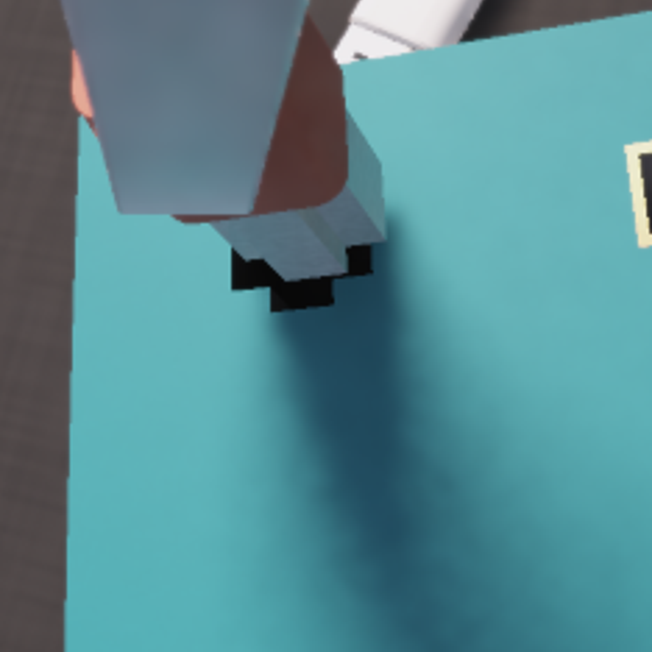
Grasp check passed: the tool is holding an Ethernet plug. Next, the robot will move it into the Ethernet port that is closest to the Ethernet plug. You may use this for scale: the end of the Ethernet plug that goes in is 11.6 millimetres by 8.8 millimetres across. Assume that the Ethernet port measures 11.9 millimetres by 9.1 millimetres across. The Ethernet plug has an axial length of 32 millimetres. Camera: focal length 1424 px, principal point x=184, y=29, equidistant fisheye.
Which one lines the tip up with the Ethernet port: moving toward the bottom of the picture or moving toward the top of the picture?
Down

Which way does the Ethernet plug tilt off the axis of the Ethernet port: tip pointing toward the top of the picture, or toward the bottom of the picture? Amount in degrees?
0.1° up

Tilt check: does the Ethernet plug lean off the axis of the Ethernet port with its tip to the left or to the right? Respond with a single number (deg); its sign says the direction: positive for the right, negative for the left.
+1.2

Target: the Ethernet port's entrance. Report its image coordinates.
x=300, y=243

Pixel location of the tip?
x=314, y=213

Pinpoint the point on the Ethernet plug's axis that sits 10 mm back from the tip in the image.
x=277, y=166

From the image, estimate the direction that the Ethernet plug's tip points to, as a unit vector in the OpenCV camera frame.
[0.36, 0.46, 0.81]

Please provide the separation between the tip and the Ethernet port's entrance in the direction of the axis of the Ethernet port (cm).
0.26

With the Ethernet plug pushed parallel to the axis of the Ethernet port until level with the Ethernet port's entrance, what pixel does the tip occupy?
x=322, y=224

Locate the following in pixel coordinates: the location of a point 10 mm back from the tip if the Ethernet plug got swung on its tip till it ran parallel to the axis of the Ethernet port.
x=279, y=166

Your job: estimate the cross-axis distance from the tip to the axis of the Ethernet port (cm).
0.24
